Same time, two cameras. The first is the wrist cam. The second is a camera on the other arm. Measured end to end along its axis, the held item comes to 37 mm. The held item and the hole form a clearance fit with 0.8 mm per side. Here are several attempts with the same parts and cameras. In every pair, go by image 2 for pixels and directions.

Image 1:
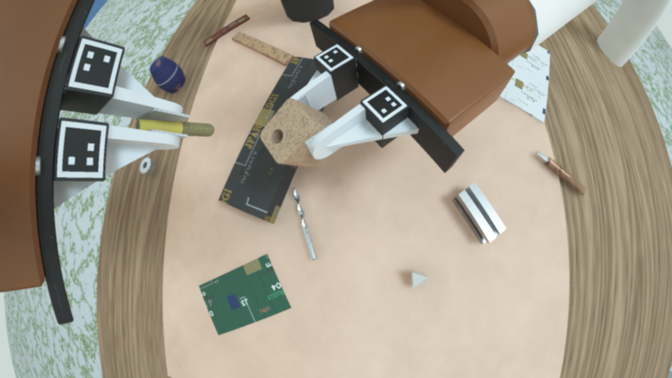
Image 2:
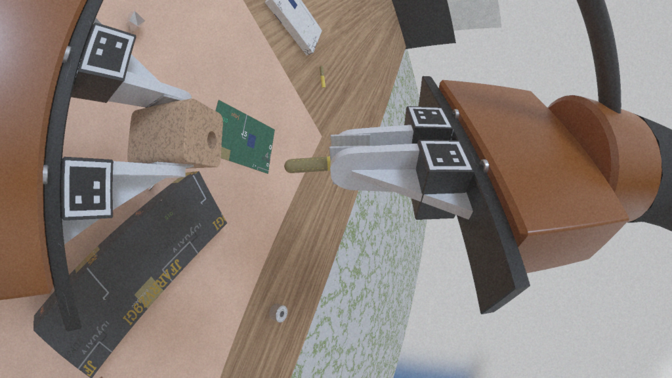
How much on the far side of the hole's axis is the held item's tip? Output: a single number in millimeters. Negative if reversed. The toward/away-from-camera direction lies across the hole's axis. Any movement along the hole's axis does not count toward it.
9.4
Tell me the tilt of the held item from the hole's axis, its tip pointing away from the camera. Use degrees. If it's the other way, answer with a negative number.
-5
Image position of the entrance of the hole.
[212, 140]
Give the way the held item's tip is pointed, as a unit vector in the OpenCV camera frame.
[-1.00, 0.06, -0.04]
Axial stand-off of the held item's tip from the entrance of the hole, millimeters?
28.1 mm

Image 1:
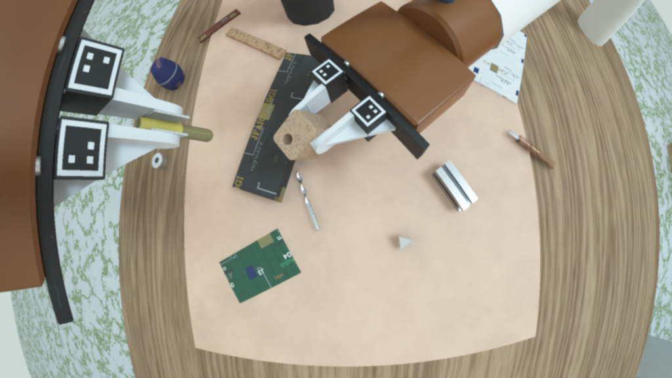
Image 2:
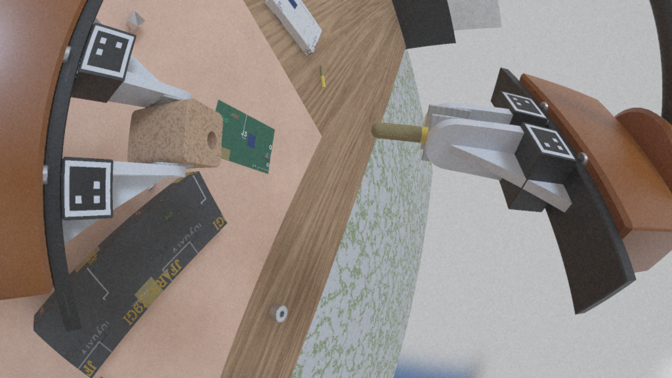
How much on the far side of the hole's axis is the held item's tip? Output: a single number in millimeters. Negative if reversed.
-1.3
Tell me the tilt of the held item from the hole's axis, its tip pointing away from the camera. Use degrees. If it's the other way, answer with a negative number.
6
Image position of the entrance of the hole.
[212, 140]
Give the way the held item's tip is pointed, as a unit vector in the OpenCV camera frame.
[-0.99, -0.10, 0.12]
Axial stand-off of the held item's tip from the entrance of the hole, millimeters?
62.3 mm

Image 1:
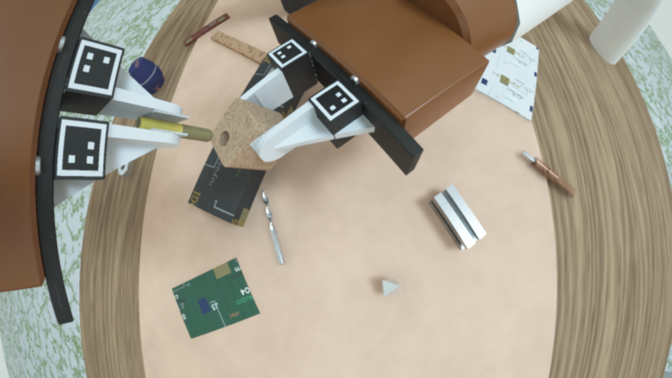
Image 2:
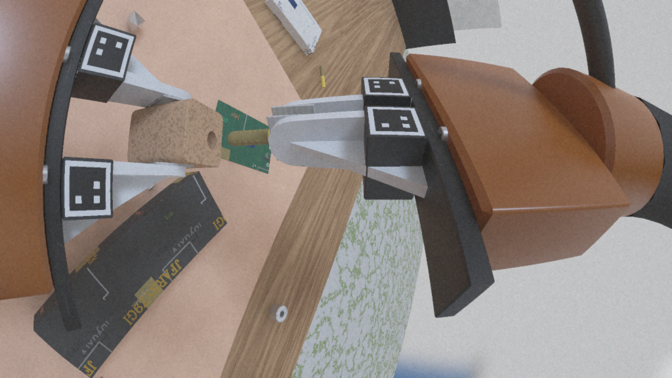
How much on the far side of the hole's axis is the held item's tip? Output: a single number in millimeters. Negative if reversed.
0.0
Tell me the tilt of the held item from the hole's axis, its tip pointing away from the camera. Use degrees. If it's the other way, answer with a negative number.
0
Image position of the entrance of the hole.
[212, 140]
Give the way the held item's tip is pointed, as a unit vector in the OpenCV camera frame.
[-1.00, 0.00, 0.04]
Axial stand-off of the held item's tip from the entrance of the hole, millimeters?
7.6 mm

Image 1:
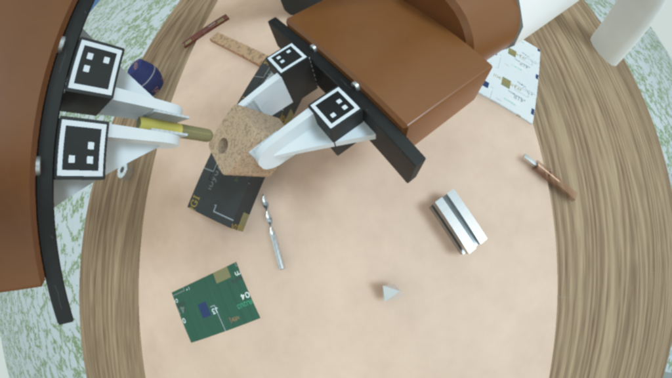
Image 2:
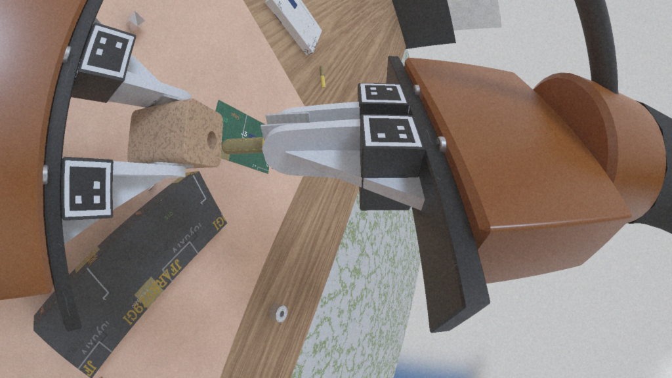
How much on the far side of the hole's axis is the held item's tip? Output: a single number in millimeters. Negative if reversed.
-2.4
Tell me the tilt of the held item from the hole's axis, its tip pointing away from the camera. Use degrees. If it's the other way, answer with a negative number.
0
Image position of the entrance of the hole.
[212, 140]
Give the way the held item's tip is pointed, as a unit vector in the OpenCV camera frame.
[-1.00, 0.00, 0.04]
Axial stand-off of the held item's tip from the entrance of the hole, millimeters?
6.2 mm
